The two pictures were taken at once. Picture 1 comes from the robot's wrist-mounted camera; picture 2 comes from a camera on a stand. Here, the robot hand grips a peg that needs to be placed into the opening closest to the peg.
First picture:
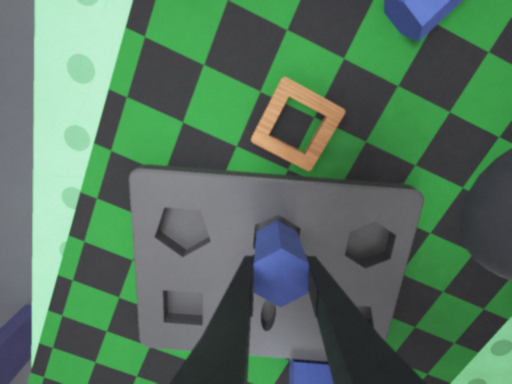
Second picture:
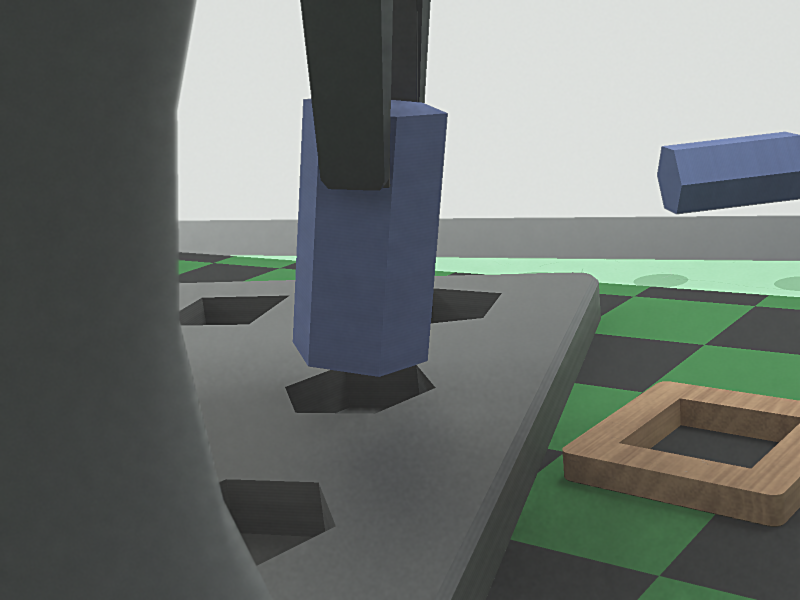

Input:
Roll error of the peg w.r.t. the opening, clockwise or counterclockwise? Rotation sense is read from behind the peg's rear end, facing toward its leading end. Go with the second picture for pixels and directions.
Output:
Counterclockwise
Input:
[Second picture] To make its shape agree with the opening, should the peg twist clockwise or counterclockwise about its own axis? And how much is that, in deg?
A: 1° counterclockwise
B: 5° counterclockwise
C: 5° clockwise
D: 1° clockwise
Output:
C
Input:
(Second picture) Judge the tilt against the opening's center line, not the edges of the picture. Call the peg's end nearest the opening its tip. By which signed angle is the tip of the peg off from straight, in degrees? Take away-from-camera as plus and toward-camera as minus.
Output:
+3°
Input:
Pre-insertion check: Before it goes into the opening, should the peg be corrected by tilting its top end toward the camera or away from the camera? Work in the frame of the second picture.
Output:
Its top end should be tilted 3° away from the camera.
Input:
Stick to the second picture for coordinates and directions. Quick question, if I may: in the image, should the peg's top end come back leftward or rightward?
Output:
It should come back 10° leftward.
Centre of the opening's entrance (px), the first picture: [276, 238]
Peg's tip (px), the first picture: [276, 242]
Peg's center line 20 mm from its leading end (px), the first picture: [278, 255]
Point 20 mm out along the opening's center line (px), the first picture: [277, 256]
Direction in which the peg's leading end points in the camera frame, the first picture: [0.03, -0.16, 0.99]
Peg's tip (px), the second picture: [359, 351]
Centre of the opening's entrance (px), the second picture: [358, 387]
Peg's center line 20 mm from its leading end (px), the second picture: [365, 249]
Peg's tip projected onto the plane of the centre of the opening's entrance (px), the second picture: [363, 387]
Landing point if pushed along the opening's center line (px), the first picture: [276, 236]
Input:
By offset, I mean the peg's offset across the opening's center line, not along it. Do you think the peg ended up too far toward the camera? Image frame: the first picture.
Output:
Yes
